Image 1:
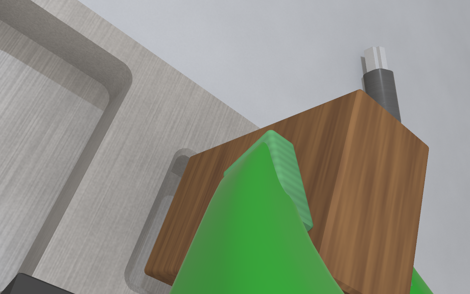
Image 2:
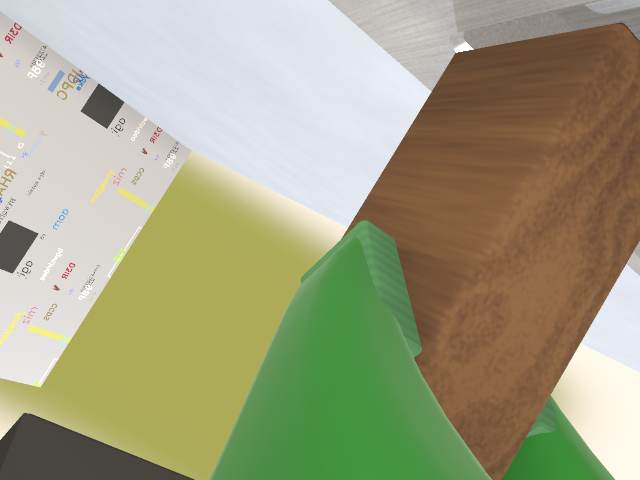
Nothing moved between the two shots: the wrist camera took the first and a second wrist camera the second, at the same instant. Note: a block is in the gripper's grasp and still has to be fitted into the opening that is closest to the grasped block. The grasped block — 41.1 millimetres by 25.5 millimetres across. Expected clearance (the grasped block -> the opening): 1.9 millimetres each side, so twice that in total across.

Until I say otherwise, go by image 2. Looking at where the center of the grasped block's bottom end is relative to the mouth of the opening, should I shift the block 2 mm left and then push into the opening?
No. That move goes the wrong way. Shift the block 2 mm right. Then guide it straight in.
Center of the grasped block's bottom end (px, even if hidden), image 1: (199, 227)
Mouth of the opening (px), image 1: (194, 230)
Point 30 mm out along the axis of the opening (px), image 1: (249, 223)
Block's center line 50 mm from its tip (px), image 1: (306, 211)
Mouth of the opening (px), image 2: (580, 78)
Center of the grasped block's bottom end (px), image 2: (568, 81)
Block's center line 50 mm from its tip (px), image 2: (426, 318)
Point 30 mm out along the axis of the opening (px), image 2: (495, 220)
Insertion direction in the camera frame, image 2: [0.52, -0.85, 0.06]
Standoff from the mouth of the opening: 1 mm
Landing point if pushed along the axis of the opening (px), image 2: (571, 76)
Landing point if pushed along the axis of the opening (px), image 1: (197, 227)
